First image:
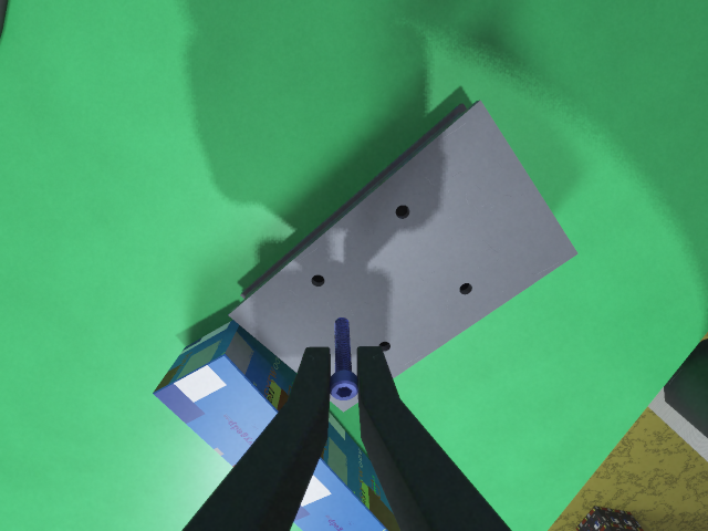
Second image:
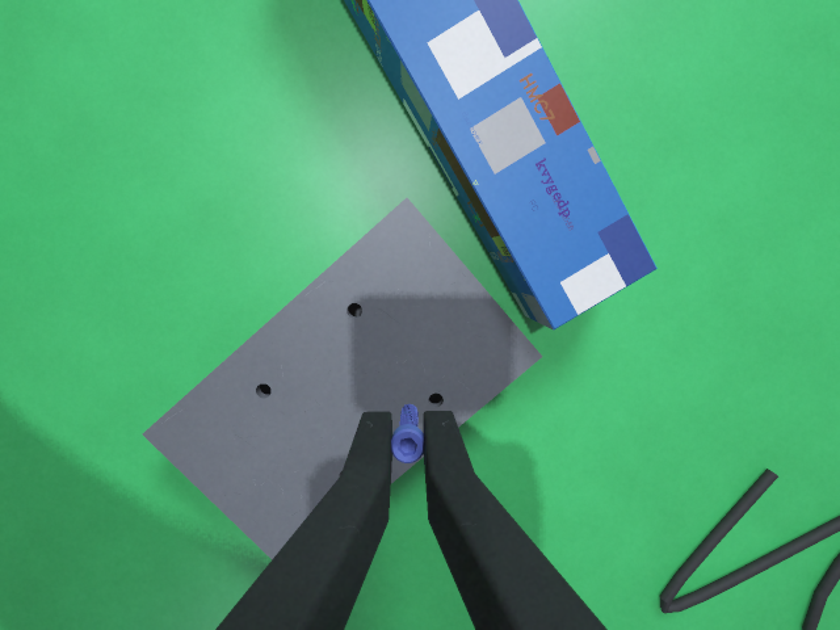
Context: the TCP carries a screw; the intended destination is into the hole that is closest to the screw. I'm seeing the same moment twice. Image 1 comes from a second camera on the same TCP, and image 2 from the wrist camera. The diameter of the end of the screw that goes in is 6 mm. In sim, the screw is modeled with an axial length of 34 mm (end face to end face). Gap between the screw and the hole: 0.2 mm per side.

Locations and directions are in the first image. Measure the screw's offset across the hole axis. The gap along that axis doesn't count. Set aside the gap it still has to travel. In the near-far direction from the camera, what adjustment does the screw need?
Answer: Move it nearer the camera.

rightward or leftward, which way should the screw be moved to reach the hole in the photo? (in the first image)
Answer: leftward

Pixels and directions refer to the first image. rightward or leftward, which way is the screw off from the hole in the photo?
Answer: rightward

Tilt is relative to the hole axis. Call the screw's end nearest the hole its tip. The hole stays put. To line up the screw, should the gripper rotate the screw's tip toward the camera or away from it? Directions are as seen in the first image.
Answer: Rotate the tip 7° away from the camera.

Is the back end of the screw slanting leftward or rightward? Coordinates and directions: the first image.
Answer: It slants rightward.

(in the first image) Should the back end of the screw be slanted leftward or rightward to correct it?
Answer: It should be slanted leftward.

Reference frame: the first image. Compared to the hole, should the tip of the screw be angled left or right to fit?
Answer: Right.
